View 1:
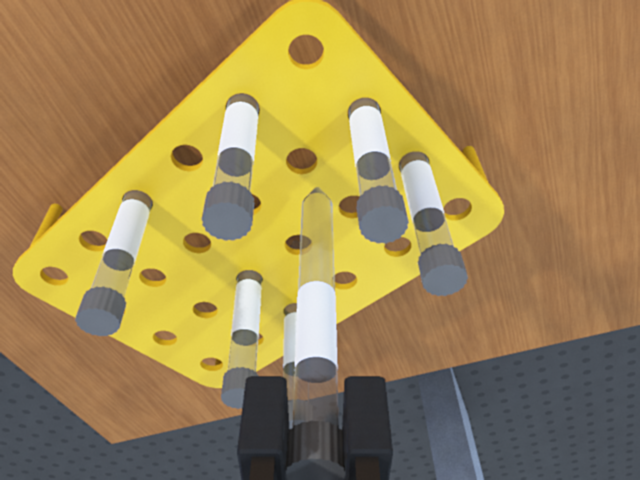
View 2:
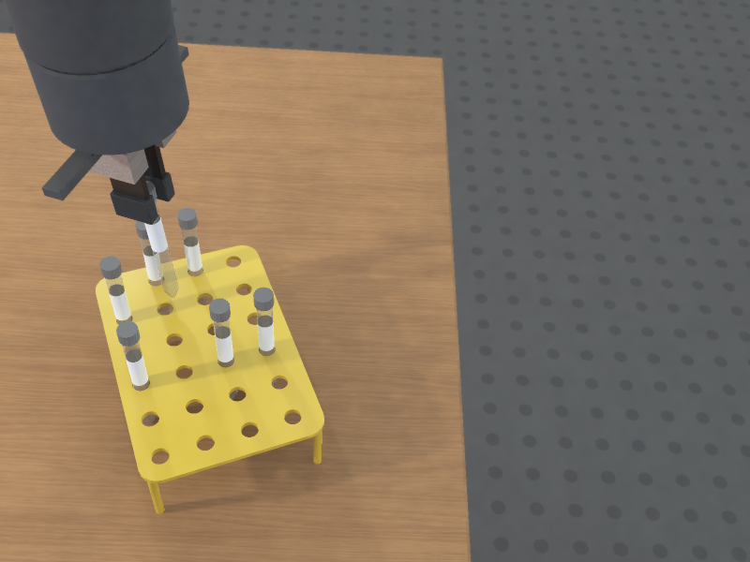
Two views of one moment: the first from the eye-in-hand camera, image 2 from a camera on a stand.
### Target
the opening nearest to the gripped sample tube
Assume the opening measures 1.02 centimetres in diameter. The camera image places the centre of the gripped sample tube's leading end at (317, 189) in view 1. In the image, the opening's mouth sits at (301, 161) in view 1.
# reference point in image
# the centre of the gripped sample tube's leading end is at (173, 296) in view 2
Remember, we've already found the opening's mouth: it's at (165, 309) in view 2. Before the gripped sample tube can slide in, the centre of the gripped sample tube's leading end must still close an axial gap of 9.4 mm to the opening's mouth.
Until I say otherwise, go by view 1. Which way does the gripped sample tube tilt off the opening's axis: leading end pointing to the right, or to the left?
right

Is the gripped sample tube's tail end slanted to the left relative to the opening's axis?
yes

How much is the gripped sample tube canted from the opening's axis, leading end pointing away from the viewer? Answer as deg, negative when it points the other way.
2.6

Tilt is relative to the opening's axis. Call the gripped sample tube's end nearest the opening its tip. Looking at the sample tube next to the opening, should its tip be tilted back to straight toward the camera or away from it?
Its tip should be tilted back toward the camera.

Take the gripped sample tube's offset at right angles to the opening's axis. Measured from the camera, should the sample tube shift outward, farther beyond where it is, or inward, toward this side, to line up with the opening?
Inward
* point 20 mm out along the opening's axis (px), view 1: (302, 199)
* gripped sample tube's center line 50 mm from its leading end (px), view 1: (316, 303)
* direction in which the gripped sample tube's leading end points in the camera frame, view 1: [0.00, -0.64, 0.77]
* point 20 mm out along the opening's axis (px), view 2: (161, 288)
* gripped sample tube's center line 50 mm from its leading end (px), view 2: (158, 243)
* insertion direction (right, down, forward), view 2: [-0.05, 0.65, 0.75]
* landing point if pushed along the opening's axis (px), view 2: (175, 306)
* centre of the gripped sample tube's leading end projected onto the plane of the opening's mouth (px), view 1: (316, 172)
